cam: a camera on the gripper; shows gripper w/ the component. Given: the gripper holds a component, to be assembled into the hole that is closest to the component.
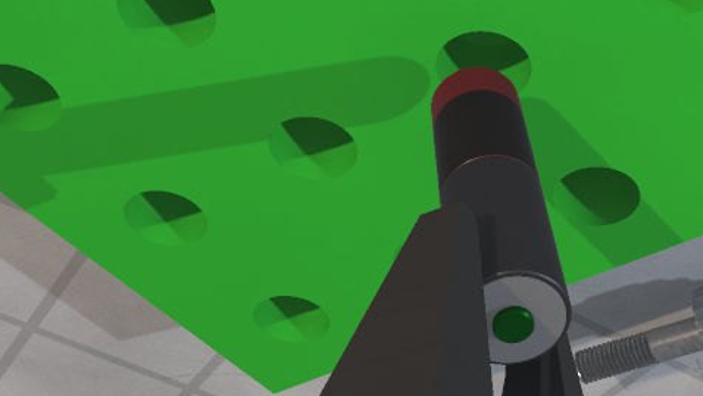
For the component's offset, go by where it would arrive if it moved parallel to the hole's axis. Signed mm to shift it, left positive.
-1 mm
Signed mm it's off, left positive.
1 mm
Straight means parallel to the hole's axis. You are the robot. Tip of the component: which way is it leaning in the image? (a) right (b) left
b
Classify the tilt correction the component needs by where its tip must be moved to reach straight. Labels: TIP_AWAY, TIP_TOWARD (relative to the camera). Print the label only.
TIP_TOWARD
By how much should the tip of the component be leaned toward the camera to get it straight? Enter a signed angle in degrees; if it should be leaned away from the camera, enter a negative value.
14°
